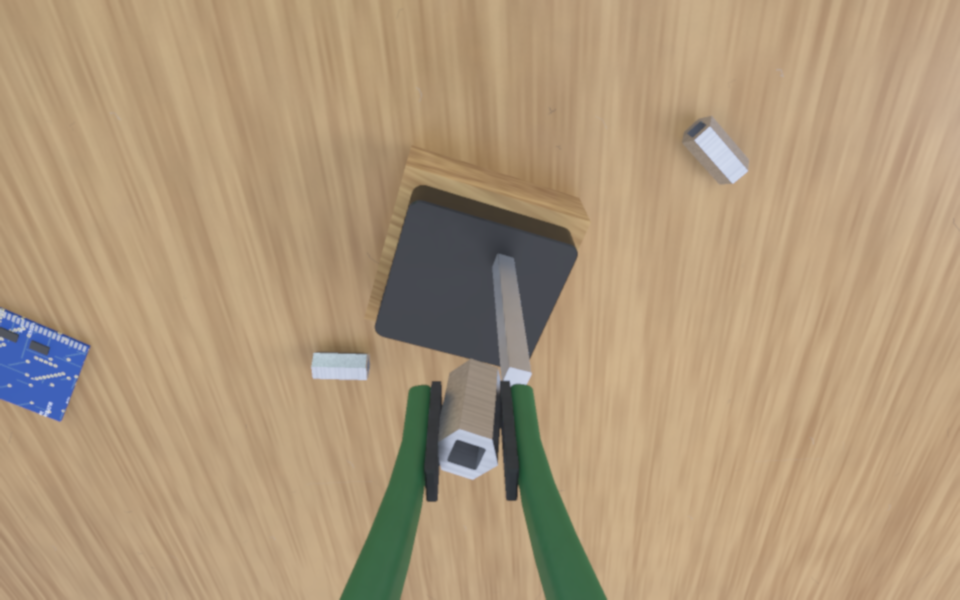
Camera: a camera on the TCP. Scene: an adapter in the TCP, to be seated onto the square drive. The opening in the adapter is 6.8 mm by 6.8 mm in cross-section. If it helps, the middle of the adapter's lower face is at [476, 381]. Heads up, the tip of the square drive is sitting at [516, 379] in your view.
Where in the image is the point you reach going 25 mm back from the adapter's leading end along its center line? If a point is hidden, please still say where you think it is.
[466, 452]

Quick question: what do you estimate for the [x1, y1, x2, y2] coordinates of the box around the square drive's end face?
[501, 367, 532, 390]

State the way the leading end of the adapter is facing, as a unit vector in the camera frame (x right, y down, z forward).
[0.09, -0.47, 0.88]

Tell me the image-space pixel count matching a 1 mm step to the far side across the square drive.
3.0

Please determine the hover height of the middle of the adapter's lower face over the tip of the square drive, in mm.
7.3 mm

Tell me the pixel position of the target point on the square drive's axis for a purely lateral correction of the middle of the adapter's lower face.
[518, 397]

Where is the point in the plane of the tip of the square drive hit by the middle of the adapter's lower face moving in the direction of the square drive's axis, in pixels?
[475, 363]

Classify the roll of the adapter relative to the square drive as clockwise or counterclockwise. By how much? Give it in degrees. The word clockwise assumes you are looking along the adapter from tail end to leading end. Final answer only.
clockwise, 1 degree

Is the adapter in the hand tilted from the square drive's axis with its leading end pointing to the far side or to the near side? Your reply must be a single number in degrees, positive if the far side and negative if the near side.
3

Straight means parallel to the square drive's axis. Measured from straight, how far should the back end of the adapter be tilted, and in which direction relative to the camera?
3°, away from the camera

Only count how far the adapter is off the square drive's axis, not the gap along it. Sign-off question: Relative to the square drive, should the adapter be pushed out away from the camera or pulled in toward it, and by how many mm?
Out away from the camera, 6.1 mm

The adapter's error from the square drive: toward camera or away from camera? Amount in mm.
Toward camera, 6.1 mm.

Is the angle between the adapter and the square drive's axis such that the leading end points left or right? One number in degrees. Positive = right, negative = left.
5

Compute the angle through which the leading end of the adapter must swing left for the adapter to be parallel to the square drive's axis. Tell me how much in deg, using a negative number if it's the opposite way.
5
